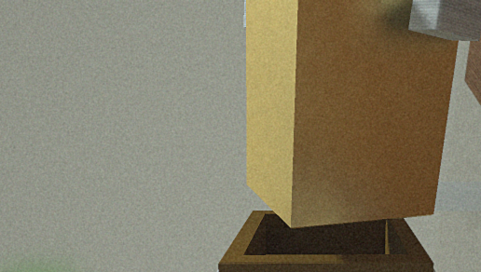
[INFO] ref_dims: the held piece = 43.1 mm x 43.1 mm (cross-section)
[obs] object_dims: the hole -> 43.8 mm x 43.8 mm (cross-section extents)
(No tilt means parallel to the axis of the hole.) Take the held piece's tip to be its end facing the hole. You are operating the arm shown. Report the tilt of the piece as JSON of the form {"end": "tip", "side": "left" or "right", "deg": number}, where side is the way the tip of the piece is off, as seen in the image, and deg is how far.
{"end": "tip", "side": "left", "deg": 4}
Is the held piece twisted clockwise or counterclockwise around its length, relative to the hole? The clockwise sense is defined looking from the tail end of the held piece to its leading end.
Counterclockwise
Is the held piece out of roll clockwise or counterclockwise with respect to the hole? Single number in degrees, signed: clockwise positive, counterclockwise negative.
-24
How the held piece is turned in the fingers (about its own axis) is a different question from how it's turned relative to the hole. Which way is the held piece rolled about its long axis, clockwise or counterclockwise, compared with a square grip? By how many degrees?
22 degrees clockwise
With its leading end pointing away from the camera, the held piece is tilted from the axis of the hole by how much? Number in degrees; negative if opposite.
4
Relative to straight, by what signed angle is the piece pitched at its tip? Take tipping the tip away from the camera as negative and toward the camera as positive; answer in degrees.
-4°
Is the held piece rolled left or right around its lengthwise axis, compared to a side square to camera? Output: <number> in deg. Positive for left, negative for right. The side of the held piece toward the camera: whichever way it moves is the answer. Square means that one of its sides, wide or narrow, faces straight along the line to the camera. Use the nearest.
-26
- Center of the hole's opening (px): x=325, y=230
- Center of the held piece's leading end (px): x=333, y=199
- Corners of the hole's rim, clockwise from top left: x=264, y=213, x=386, y=213, x=408, y=254, x=243, y=255
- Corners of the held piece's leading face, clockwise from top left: x=248, y=186, x=360, y=180, x=431, y=215, x=291, y=228
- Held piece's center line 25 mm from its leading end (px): x=338, y=116
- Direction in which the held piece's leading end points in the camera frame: [-0.05, 0.94, 0.33]
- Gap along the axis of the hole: 0.0100 m
